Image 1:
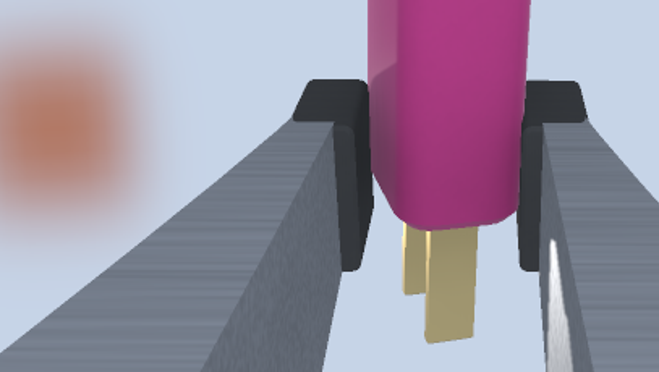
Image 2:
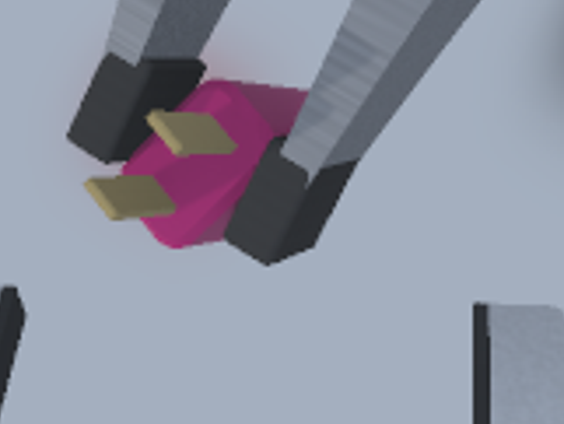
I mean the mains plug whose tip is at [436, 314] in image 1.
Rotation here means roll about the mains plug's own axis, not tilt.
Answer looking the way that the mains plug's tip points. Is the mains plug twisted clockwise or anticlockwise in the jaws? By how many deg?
18.0° anticlockwise
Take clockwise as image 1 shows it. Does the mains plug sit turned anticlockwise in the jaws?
yes
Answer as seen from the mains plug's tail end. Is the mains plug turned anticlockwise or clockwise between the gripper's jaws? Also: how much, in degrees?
18.0° anticlockwise
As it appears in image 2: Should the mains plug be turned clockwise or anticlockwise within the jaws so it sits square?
anticlockwise
